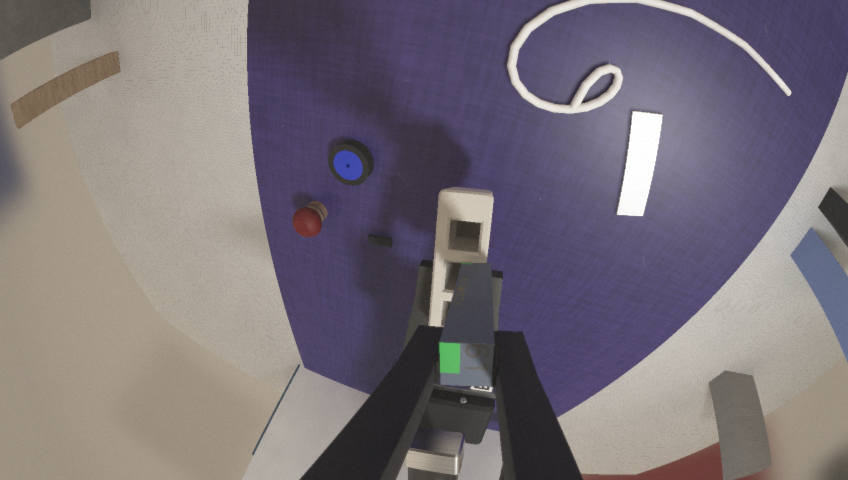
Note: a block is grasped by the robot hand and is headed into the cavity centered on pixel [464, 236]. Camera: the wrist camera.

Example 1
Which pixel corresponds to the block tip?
[476, 276]

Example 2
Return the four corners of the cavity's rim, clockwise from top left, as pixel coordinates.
[450, 219], [480, 223], [477, 253], [447, 249]

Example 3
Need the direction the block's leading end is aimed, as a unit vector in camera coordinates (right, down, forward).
[0.18, -0.20, 0.96]

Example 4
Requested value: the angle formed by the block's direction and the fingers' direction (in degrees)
2

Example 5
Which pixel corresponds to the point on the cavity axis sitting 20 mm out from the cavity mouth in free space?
[460, 244]

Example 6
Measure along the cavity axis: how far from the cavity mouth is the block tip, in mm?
Unclear from nearly end-on: probably 0 to 12 mm. A look from the side would help.

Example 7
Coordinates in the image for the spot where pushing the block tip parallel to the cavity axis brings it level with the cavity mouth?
[476, 276]

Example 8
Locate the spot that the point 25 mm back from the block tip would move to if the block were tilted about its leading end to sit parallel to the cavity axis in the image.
[473, 292]

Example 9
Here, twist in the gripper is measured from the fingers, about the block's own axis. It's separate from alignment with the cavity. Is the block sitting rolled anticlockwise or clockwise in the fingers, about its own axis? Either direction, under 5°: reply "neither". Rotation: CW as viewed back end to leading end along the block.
neither

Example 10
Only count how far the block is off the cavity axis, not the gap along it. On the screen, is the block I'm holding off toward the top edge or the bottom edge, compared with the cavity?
bottom

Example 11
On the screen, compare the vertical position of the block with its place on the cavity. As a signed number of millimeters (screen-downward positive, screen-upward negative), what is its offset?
+23 mm

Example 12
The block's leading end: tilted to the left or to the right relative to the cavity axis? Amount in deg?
1° left

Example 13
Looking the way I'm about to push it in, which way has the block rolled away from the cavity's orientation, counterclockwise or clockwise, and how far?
Counterclockwise, 6°.

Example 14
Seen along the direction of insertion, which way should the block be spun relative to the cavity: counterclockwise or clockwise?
It should be spun clockwise.
